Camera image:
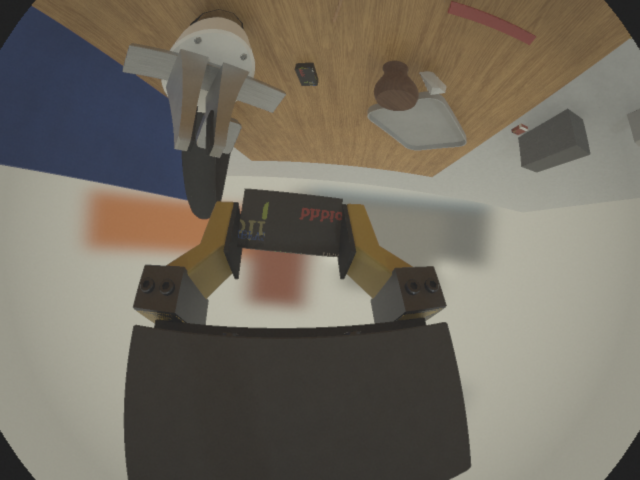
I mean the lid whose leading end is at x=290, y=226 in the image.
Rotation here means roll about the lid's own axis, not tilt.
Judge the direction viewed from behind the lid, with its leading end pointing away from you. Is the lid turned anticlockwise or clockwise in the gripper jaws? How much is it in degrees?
clockwise, 5°
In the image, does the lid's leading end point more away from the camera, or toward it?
away
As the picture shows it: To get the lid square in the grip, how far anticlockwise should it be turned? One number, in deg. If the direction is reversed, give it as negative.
5
